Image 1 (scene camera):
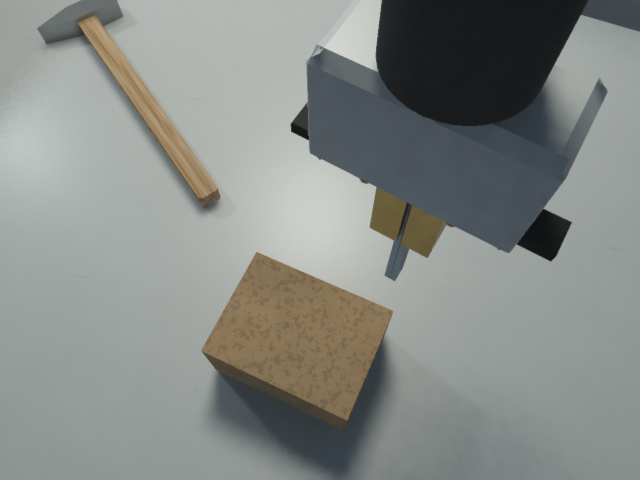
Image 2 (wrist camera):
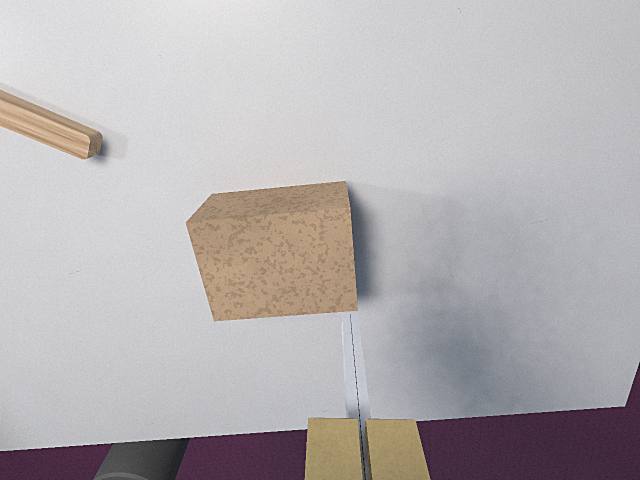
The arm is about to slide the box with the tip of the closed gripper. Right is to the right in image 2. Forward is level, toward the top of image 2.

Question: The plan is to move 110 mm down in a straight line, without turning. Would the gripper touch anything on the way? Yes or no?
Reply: Yes
